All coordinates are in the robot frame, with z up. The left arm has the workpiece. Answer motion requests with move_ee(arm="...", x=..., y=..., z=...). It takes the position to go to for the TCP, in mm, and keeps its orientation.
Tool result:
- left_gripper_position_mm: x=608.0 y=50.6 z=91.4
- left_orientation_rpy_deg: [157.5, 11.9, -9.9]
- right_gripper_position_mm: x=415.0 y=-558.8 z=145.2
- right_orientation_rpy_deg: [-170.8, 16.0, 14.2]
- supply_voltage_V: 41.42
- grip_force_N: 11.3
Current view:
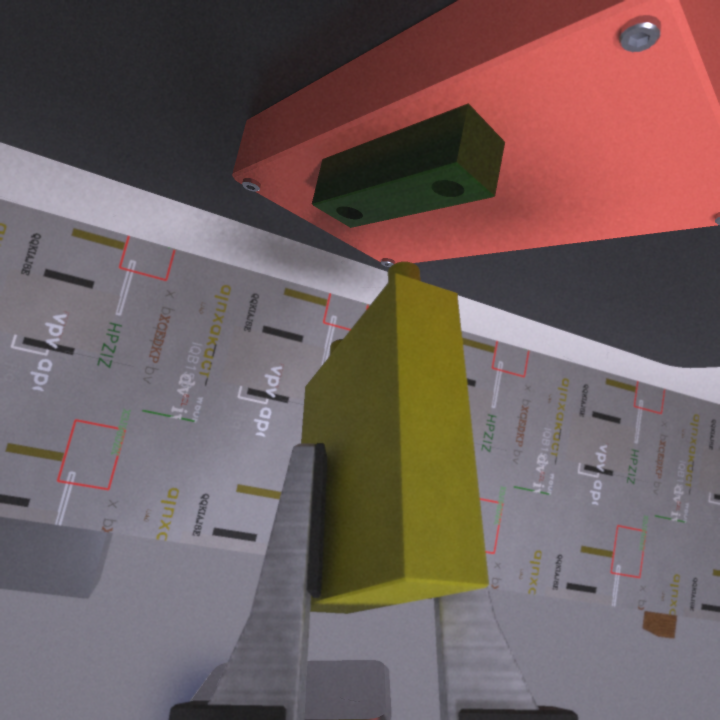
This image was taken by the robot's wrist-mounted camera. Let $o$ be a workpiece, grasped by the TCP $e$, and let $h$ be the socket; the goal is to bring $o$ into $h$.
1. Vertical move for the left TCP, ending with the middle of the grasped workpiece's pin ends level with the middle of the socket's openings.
move_ee(arm="left", x=608.0, y=50.6, z=64.0)
